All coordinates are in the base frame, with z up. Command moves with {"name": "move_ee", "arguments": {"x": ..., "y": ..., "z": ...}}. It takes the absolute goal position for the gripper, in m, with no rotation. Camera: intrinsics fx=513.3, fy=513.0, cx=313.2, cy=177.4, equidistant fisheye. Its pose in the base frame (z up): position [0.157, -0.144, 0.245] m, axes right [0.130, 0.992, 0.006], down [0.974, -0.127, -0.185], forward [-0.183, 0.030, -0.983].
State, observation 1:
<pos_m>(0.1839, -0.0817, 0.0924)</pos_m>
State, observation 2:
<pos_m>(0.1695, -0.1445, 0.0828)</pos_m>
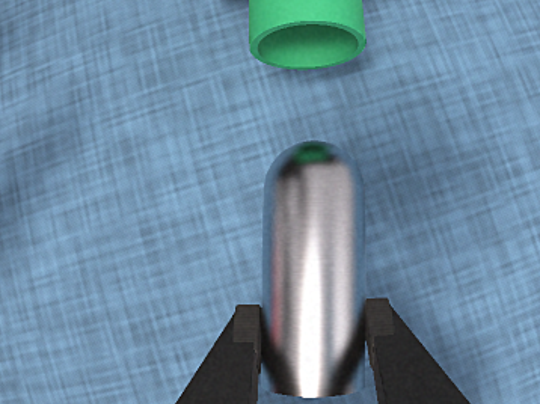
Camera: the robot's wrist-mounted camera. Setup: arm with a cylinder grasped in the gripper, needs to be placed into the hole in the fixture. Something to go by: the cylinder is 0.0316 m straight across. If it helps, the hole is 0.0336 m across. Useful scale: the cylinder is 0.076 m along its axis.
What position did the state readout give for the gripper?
(0.1695, -0.1445, 0.0828)
